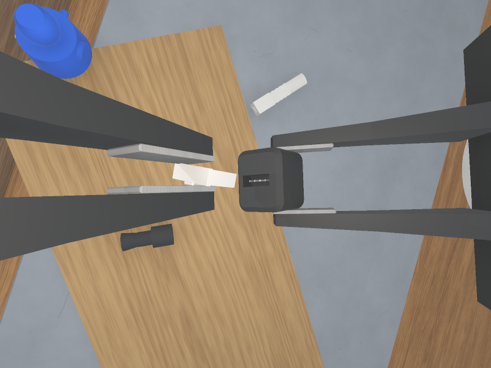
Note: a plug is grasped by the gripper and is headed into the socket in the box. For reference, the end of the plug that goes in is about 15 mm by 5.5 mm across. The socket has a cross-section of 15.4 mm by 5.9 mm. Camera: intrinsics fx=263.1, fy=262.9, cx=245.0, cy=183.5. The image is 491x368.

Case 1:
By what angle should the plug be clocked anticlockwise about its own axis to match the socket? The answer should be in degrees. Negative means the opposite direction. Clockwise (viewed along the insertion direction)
12
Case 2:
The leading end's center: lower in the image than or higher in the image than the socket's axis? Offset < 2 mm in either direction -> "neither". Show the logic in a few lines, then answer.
Leading end at [221, 177], socket at [255, 180]
Gap along the axis ≈ 26.9 mm
Pushed straight in, it lands at [256, 179]
Its miss has a component of 1.4 px toward the top of the picture
Scale that way ≈ 2.03 px/mm
Offset = 1.4 / 2.03 = 0.7 mm
So: neither
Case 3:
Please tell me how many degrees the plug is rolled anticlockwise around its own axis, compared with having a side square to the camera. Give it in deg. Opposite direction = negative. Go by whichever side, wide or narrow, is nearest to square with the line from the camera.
-3
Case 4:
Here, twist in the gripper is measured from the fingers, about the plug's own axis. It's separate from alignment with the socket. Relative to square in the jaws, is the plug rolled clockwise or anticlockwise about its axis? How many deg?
12° clockwise
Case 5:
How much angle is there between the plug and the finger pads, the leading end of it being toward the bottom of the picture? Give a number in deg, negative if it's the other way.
3
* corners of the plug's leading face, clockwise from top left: [208, 168], [237, 174], [234, 187], [206, 181]
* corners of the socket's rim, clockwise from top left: [242, 175], [269, 173], [269, 185], [243, 187]
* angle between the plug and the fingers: 4°
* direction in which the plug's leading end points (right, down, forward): [0.53, 0.07, 0.85]
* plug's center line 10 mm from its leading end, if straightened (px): [203, 177]
